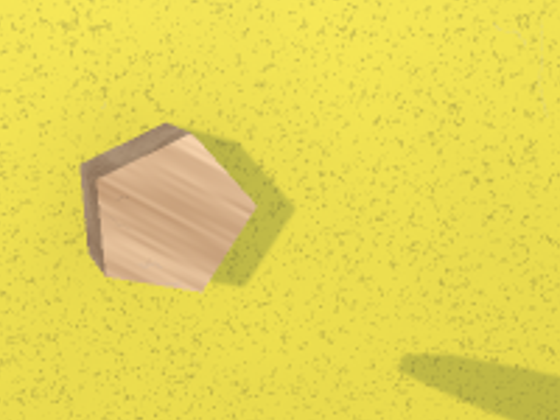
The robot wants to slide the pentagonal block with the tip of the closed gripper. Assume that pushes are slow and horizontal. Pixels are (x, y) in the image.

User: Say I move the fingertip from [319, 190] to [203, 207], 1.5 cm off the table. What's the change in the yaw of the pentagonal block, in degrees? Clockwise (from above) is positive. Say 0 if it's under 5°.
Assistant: 0
